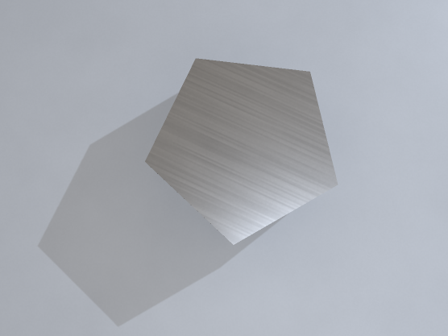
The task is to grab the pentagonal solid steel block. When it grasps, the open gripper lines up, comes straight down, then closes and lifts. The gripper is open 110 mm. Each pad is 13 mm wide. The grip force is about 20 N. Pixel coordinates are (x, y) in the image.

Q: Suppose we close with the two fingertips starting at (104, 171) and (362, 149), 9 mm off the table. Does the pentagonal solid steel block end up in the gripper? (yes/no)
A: yes
